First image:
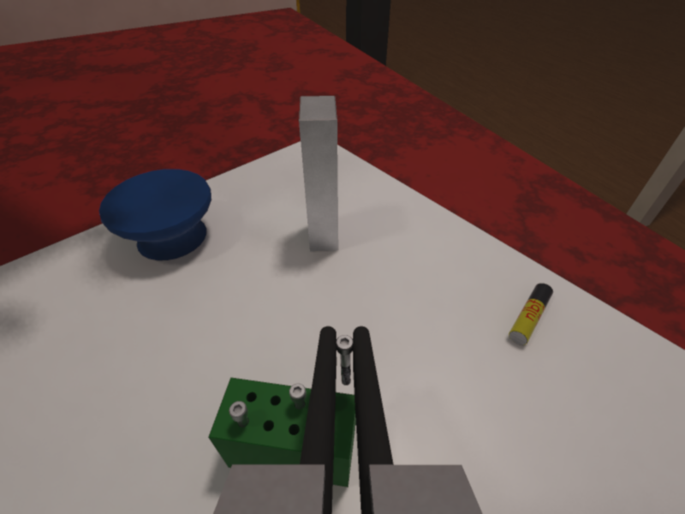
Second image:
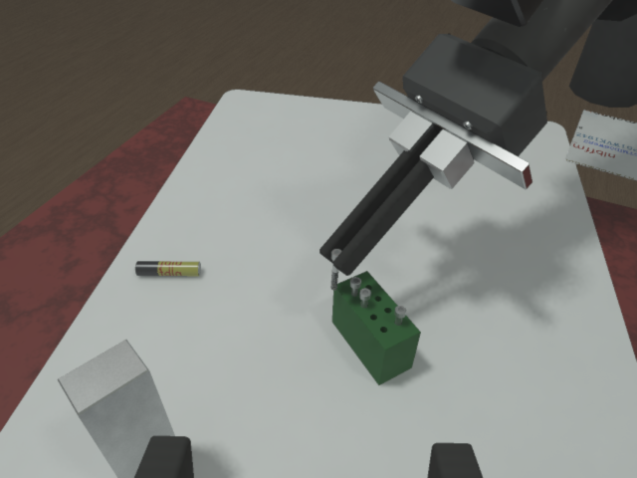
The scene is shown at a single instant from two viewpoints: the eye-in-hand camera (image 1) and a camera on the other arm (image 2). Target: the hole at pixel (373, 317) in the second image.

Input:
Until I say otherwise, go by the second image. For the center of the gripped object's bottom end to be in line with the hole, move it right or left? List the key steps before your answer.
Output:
Tip at [333, 288], hole at [373, 317]
Gap along the axis ≈ 3.8 mm
Pushed straight in, it lands at [333, 292]
Its miss has a component of 42.3 px left
Scale that way ≈ 1.71 px/mm
Offset = 42.3 / 1.71 = 24.7 mm
Answer: right
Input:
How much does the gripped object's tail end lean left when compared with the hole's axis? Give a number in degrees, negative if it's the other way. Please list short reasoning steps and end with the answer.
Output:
Tip at [333, 288]
30 mm back along its center line: [337, 252]
If it were straight, that would be at [335, 252]
The difference has a component of 1.6 px right
At about 1.81 px/mm, that's 1.6 / 1.81 = 0.9 mm
Its tail end leans asin(0.9 / 30) = 2° that way, so its tip points left
Answer: -2
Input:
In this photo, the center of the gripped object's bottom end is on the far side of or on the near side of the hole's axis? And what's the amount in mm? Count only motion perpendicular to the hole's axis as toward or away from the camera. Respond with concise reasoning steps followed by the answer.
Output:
The second image: tip at [333, 288], hole at [373, 317]
The first image: tip at [346, 381], hole at [275, 400]
Let g be the gap along the axis, d the offset away from the second image's camera, and s the offset to the right in the second image
s ≈ -24.7 mm
In the second image it looks 13.2 mm out along the axis: 0.62 g + 0.78 d + 0.05 s = 13.2
In the first image it looks -2.5 mm out along the axis: 0.43 g - 0.83 d - 0.35 s = -2.5
Solving: g = 3.9 mm, d = 15.4 mm
Answer: far side, 15.4 mm
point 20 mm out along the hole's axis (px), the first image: [268, 376]
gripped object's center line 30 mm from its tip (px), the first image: [344, 342]
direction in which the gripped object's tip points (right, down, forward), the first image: [0.02, 0.69, 0.73]
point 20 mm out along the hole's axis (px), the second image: [376, 294]
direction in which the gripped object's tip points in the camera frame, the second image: [-0.04, 0.72, 0.70]
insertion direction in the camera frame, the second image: [-0.01, 0.72, 0.69]
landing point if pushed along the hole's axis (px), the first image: [346, 385]
